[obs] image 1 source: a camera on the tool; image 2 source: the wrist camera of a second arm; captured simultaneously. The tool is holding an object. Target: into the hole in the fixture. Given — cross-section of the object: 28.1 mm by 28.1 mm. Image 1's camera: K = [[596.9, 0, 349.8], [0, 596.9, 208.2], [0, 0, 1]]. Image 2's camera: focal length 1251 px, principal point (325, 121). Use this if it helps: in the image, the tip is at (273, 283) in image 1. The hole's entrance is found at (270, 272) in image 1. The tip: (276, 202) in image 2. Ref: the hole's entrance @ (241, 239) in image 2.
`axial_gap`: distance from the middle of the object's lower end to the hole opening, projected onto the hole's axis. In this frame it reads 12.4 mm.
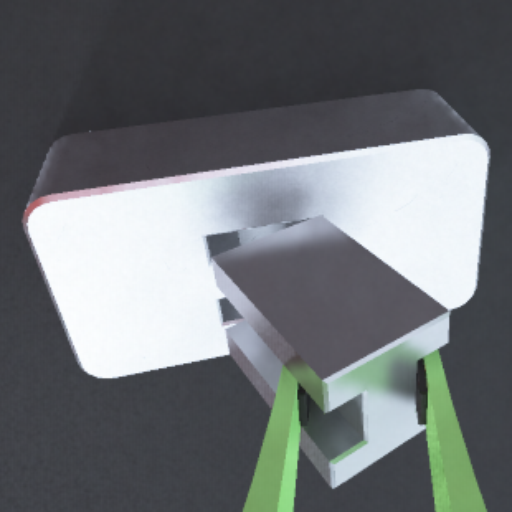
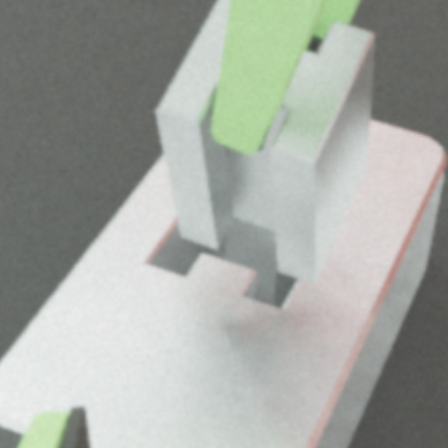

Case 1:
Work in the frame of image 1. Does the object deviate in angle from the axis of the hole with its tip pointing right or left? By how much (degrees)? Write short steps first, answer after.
Tip at (273, 283)
30 mm back along its center line: (345, 354)
If it were straight, that would be at (294, 377)
The difference has a component of 55.1 px right
At about 5.03 px/mm, that's 55.1 / 5.03 = 11.0 mm
Its rear end leans asin(11.0 / 30) = 22° that way, so its tip points left
Answer: 22° left
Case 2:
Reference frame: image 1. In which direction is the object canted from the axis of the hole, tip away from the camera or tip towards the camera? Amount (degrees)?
1° away
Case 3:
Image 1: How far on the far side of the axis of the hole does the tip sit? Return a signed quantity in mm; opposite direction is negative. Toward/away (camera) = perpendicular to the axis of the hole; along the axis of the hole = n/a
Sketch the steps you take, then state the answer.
Image 1: tip at (273, 283), hole at (270, 272)
Image 2: tip at (276, 202), hole at (241, 239)
Let g be the gap along the axis, d the offset away from image 1's camera, and s the offset to the right in image 1
s ≈ 0.3 mm
In image 1 it looks 2.6 mm out along the axis: 0.62 g + 0.79 d = 2.6
In image 2 it looks 6.1 mm across the axis (right is positive): -0.96 d - 0.28 s = 6.1
Solving: g = 12.4 mm, d = -6.4 mm
Answer: -6.4
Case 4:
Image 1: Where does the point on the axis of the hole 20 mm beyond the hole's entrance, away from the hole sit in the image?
(281, 324)
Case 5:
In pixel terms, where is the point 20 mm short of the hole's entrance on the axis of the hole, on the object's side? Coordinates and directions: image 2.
(247, 163)
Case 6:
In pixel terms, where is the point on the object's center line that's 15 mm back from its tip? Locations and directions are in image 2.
(273, 162)
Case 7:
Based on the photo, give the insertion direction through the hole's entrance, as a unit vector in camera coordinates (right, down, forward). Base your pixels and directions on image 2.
[-0.10, 0.80, 0.59]
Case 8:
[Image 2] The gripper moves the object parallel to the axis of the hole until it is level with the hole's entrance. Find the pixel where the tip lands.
(271, 248)
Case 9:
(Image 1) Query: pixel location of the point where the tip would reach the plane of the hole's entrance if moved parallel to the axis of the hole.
(267, 253)
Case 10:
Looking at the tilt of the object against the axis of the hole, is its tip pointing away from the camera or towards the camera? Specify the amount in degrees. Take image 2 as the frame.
21° away
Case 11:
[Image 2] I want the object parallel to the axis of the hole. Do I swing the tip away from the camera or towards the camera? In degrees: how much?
21° towards
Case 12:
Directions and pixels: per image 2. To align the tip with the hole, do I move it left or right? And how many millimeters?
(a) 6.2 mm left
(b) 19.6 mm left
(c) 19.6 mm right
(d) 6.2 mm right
a
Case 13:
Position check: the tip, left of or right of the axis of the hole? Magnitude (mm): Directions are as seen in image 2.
6.2 mm right
